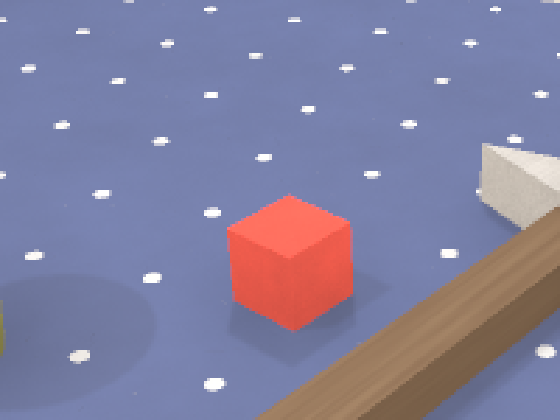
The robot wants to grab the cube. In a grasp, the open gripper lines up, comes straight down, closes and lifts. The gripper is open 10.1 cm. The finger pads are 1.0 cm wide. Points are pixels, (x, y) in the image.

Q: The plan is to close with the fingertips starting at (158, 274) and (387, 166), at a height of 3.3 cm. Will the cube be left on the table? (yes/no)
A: yes
